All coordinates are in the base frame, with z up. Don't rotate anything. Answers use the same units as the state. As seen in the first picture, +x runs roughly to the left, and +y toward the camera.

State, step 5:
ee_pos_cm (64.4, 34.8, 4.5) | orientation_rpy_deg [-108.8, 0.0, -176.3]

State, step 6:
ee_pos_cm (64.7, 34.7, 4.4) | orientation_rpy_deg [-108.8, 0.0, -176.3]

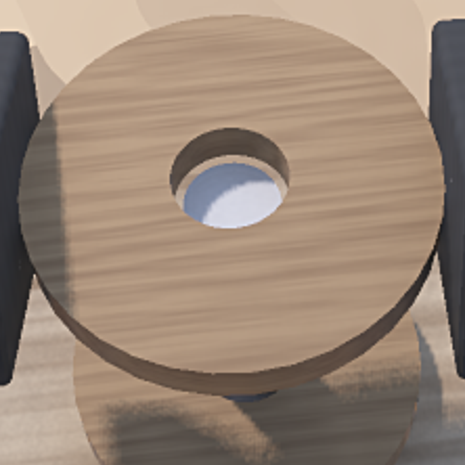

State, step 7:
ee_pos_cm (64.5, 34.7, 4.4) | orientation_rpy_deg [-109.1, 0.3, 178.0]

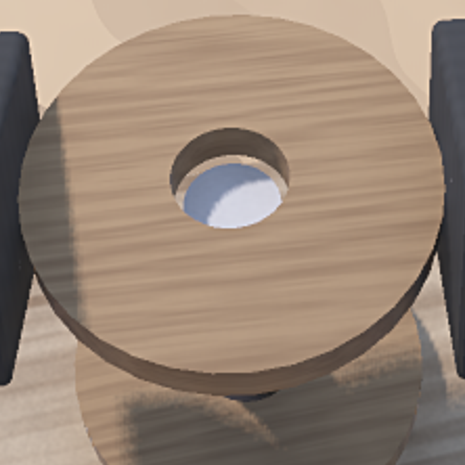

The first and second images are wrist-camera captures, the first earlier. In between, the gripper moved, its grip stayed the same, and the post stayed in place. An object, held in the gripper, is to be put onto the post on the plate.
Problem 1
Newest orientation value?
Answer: [-109.1, 0.3, 178.0]
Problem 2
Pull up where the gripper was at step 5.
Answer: (64.4, 34.8, 4.5)
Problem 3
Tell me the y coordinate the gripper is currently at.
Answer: 34.7 cm
